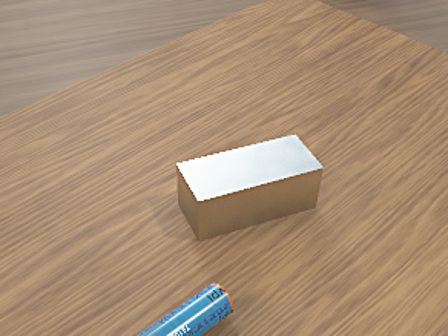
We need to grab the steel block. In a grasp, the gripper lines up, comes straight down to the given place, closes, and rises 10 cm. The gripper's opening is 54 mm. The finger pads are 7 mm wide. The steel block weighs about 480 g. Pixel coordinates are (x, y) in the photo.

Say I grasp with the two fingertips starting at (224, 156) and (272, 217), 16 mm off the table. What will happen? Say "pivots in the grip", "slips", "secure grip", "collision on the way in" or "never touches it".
secure grip
